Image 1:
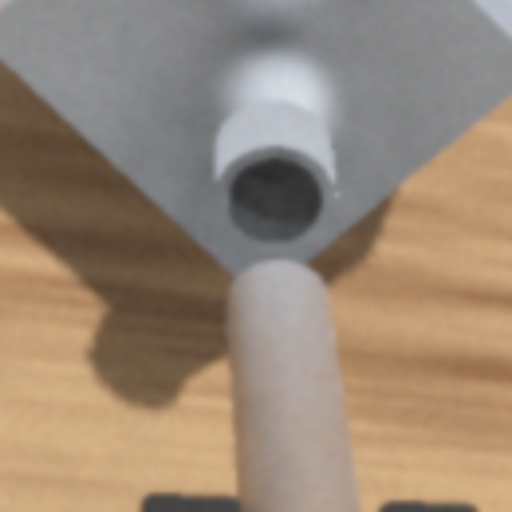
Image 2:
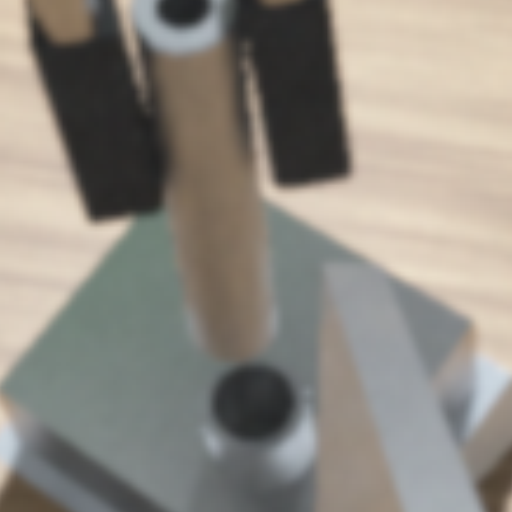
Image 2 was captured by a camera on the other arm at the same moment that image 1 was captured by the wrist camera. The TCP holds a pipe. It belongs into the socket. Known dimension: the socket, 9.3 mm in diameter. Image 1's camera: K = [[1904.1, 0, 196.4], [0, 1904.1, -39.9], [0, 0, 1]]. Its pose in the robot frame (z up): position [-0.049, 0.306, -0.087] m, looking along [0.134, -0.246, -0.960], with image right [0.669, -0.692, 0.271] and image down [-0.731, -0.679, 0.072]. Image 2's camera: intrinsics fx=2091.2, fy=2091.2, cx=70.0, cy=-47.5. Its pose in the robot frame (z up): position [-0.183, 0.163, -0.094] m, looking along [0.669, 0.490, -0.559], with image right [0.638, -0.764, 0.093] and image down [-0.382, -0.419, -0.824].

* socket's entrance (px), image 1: [274, 200]
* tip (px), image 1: [277, 305]
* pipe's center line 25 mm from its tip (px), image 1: [296, 482]
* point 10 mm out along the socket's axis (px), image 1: [276, 253]
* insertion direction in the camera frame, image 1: [0.02, -0.36, 0.93]
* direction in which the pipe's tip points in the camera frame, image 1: [-0.02, -0.37, 0.93]
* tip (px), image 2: [232, 321]
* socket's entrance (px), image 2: [252, 401]
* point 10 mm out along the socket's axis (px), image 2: [242, 361]
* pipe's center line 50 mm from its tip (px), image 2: [189, 44]
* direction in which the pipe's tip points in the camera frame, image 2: [0.13, 0.60, 0.79]
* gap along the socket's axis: 19 mm
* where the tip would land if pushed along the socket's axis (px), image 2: [252, 401]
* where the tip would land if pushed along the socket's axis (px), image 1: [274, 200]
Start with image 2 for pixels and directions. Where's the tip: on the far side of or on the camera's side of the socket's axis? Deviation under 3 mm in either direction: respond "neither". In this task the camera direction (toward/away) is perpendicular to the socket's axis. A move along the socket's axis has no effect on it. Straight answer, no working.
neither
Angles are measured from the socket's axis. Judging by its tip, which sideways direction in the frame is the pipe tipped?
Left
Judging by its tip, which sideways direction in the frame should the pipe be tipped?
Right
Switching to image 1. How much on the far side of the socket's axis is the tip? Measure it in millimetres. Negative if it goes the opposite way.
0
